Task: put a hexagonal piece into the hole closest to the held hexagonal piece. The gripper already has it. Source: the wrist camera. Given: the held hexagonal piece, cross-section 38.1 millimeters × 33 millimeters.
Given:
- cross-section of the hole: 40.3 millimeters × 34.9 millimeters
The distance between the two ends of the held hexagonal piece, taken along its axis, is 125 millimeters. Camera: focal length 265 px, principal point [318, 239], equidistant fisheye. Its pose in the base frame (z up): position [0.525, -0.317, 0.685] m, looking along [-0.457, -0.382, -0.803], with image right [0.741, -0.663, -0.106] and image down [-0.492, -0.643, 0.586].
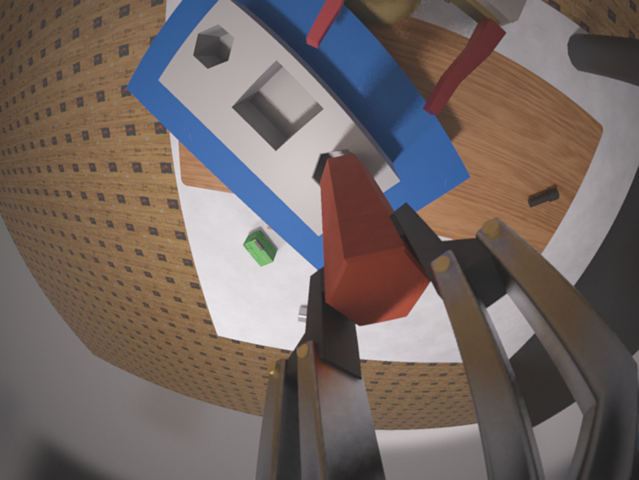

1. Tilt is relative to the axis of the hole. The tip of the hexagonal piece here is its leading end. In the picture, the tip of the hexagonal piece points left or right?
left
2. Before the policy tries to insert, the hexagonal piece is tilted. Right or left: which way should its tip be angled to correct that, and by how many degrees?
Right, 7 degrees
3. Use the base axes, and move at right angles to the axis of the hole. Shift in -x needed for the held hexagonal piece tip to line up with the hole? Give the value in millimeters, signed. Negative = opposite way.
3
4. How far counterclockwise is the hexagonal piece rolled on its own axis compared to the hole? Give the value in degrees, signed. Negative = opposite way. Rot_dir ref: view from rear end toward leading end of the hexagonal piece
2
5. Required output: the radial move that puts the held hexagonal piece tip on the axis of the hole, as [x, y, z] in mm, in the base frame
[-3.1, 3.8, 0.0]
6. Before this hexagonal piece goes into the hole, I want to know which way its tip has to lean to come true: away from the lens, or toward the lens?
Toward the lens
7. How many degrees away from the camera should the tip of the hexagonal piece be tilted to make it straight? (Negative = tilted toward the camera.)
-5°
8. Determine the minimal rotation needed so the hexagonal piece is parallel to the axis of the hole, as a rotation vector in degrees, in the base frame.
[-1, -8, 0]
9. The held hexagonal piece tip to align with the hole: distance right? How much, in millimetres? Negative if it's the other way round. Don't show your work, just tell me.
-5
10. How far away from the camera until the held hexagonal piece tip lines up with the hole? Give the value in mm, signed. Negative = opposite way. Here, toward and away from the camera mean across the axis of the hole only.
-1
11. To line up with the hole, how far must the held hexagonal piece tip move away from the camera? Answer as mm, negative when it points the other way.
-1
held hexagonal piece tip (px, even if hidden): [344, 176]
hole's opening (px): [338, 173]
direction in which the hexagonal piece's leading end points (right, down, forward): [-0.01, -0.52, 0.85]
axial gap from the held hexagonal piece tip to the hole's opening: 2 mm
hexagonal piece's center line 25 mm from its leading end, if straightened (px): [344, 190]
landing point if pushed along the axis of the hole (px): [344, 175]
